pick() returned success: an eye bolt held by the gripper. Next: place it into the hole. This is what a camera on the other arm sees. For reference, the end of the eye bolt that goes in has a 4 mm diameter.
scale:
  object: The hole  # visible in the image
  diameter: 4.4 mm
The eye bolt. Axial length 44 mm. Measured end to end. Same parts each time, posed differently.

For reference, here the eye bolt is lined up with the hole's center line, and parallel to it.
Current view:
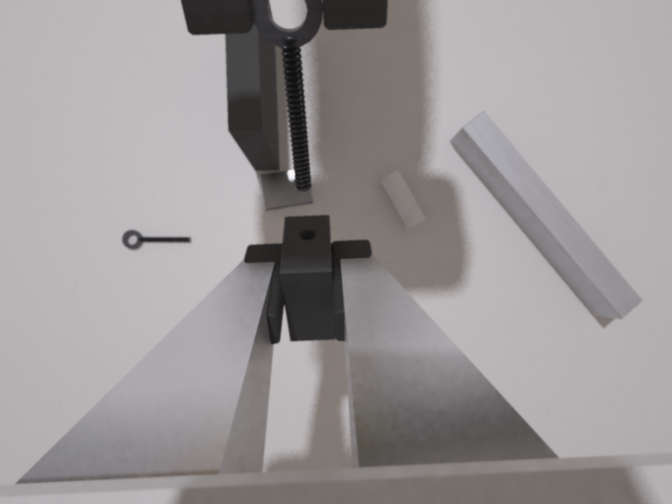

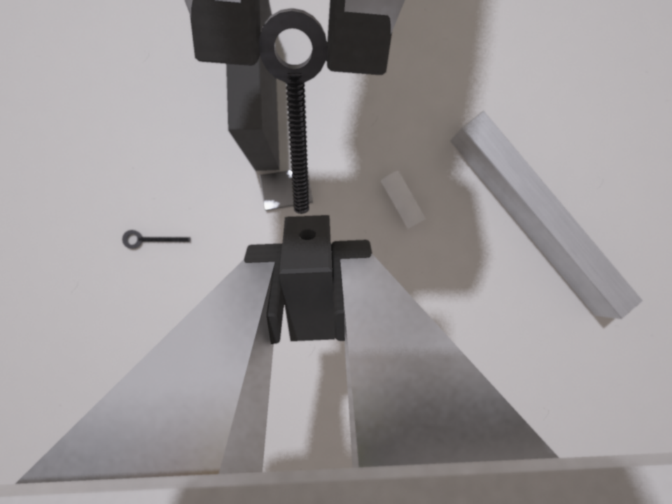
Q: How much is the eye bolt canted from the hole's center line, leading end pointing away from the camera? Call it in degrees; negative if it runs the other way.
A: 1.3

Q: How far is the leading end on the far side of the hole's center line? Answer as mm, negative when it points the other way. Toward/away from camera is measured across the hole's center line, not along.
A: 0

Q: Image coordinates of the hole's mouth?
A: [307, 234]

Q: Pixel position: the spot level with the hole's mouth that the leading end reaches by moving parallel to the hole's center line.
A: [304, 235]

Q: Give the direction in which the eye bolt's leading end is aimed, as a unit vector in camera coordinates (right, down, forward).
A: [-0.02, 0.74, 0.67]

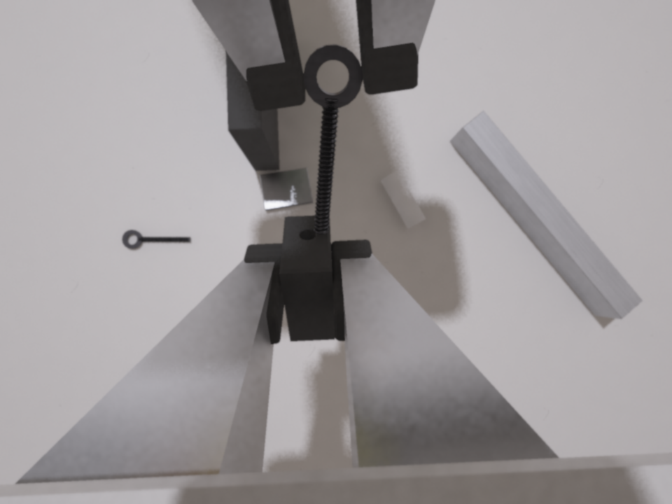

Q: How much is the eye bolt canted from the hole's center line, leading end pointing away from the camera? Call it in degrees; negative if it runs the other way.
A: -10.3

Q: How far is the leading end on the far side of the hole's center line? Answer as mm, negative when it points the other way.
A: 0

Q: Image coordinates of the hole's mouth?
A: [307, 234]

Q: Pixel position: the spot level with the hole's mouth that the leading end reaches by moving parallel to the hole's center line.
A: [321, 232]

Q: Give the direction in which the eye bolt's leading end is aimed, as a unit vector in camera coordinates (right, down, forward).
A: [-0.09, 0.86, 0.50]

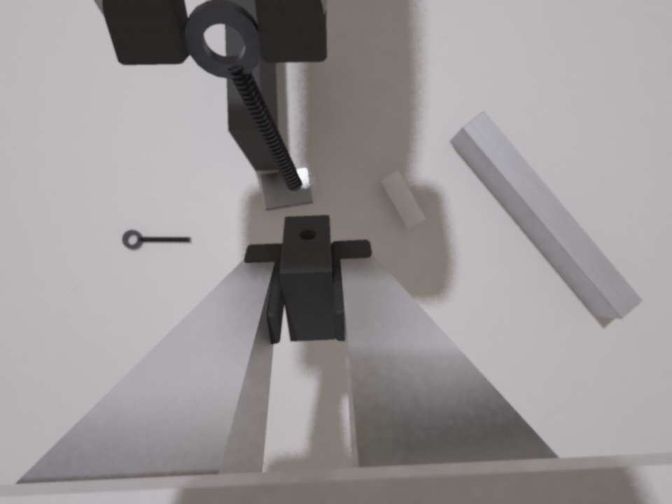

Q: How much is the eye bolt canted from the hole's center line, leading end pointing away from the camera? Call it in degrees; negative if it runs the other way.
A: 14.0

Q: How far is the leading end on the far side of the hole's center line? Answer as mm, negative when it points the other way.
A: 2

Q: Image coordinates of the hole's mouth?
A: [307, 234]

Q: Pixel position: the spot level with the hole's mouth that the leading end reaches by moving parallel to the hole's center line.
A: [299, 229]

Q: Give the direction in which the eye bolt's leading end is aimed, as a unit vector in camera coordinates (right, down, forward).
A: [0.24, 0.53, 0.81]

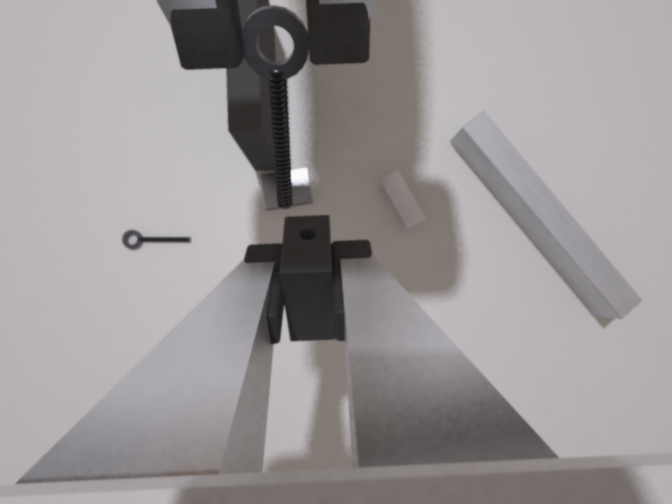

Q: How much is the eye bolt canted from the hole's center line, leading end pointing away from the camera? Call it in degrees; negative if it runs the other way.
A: 2.1

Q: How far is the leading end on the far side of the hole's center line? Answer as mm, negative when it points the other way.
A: 2

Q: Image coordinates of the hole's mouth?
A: [307, 234]

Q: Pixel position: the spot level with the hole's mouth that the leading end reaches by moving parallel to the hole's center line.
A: [288, 231]

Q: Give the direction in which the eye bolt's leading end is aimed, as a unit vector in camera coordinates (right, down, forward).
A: [-0.03, 0.73, 0.68]

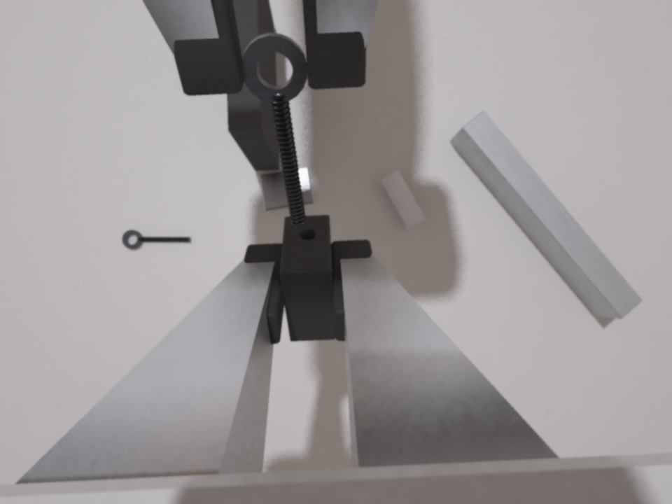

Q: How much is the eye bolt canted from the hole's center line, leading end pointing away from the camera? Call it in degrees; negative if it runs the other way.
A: -0.7

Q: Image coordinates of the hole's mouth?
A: [307, 234]

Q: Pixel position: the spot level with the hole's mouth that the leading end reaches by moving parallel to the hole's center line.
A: [300, 234]

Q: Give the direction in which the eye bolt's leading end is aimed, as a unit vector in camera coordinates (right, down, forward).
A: [0.07, 0.75, 0.65]

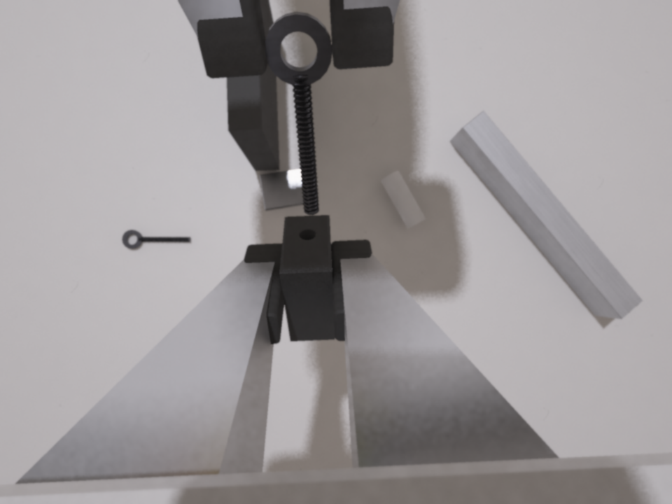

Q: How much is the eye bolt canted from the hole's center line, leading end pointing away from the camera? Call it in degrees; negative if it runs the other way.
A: 0.0

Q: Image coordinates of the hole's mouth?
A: [307, 234]

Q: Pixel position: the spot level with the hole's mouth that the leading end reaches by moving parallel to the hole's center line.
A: [313, 233]

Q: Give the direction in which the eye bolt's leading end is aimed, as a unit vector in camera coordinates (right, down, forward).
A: [0.03, 0.75, 0.66]

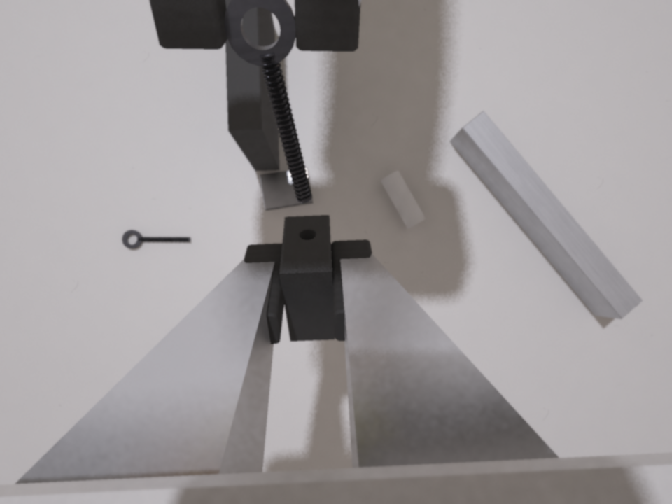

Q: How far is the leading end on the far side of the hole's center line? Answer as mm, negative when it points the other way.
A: -2

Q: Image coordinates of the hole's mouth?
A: [307, 234]

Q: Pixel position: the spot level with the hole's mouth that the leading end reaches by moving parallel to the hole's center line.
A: [308, 237]

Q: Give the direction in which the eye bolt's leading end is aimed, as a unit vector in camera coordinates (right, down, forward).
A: [0.16, 0.74, 0.66]
